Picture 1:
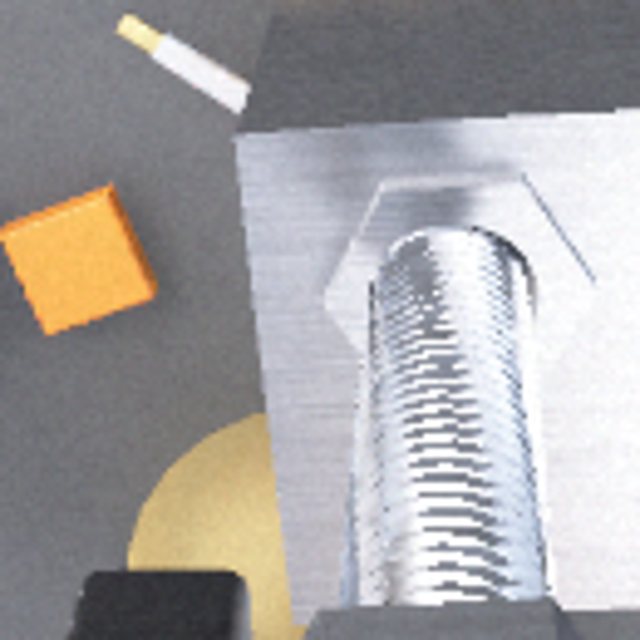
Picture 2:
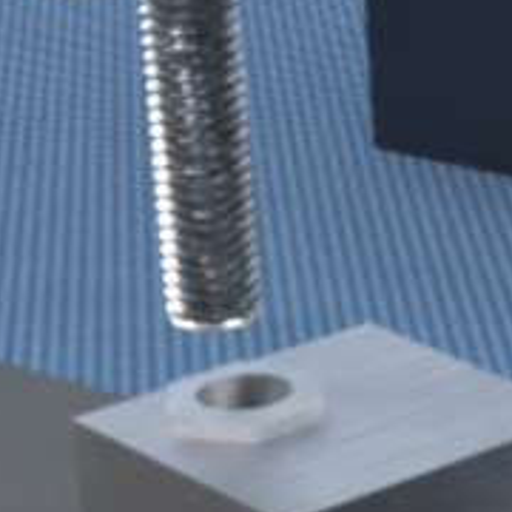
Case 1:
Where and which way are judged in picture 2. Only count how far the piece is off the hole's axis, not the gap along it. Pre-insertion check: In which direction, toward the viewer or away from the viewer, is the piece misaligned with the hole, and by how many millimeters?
Away from the viewer, 4.2 mm
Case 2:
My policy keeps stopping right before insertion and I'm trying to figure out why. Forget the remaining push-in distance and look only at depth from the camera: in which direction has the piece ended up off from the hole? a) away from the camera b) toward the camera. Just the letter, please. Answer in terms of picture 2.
a
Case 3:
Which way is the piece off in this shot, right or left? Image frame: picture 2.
It's off to the left.
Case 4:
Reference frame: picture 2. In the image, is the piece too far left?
Yes
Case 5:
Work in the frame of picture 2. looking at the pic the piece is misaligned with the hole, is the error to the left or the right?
to the left
